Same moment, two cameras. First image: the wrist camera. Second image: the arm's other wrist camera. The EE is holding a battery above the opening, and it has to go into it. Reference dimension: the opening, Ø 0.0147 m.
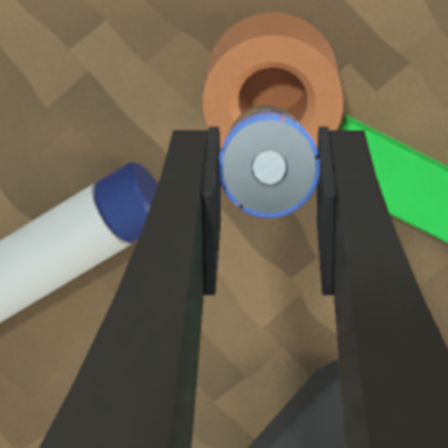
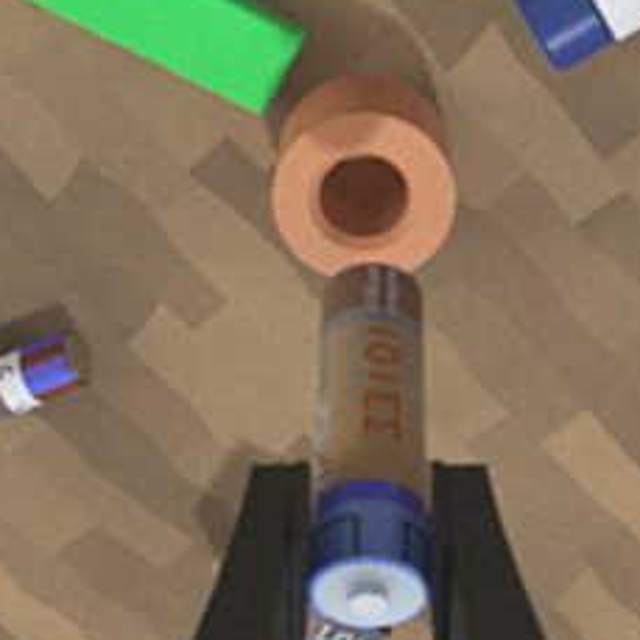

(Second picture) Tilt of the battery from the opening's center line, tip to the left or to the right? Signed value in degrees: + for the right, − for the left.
0
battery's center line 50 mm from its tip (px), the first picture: [269, 166]
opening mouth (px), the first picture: [272, 103]
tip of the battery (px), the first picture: [266, 144]
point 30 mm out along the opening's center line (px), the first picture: [274, 155]
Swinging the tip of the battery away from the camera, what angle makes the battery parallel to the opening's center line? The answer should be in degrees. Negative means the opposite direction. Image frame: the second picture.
17
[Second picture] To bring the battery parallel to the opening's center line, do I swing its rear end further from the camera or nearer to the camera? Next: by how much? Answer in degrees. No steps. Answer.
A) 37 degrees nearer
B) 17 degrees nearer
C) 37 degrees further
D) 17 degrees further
B
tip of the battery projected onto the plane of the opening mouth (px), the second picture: [372, 213]
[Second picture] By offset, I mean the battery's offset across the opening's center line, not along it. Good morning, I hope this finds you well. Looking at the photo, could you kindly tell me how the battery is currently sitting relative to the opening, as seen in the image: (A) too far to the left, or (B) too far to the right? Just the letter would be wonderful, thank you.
B
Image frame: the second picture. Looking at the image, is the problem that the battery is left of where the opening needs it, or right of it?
It's right of it.
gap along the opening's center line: 29.9 mm
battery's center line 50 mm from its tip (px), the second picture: [368, 595]
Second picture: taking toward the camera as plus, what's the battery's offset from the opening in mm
-2.2 mm
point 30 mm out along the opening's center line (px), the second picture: [362, 283]
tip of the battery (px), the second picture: [372, 297]
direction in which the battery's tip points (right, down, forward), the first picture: [-0.01, 0.05, 1.00]
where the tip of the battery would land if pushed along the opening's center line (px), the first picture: [266, 93]
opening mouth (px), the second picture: [363, 200]
